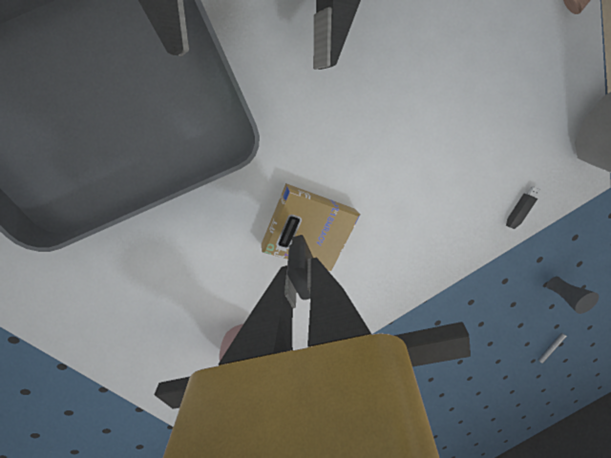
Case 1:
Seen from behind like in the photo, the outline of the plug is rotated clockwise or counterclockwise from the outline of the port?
counterclockwise

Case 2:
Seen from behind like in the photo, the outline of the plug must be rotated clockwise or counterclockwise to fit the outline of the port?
clockwise

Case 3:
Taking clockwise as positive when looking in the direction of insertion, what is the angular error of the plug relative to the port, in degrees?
-45°

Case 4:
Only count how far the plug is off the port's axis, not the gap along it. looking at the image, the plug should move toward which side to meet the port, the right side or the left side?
the left side

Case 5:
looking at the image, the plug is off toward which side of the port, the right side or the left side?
the right side

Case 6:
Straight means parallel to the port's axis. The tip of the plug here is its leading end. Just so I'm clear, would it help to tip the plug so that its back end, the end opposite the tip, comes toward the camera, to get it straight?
Yes

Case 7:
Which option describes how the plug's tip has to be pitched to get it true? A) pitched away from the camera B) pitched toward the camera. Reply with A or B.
A

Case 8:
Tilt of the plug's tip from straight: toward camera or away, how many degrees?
Toward, 6°

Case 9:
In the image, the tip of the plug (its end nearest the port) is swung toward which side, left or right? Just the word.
right

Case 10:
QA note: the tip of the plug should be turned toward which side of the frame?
Left

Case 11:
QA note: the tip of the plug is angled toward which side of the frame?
Right

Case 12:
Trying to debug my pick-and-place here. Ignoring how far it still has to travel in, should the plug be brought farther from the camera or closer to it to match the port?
Closer

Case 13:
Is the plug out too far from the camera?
Yes

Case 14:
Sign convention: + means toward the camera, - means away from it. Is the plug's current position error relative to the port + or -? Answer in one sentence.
The error is -.
